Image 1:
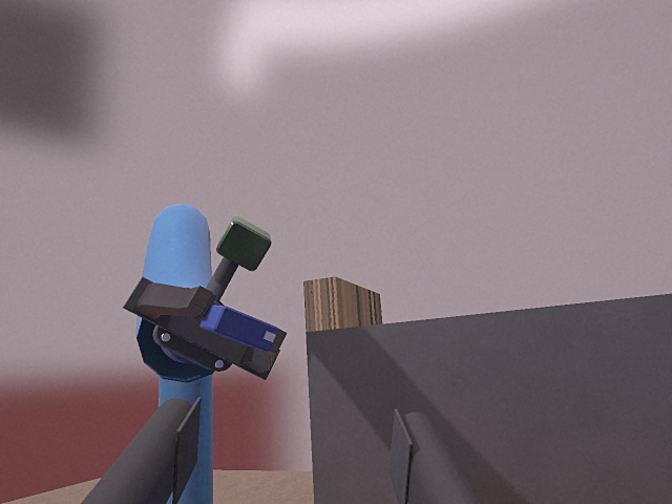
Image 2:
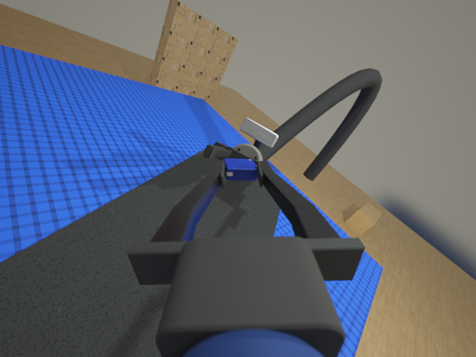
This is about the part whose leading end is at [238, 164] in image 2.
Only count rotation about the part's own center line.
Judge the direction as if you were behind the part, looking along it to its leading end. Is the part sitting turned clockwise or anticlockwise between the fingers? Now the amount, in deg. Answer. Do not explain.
7 degrees clockwise
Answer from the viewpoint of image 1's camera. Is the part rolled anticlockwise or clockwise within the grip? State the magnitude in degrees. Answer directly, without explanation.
7 degrees anticlockwise
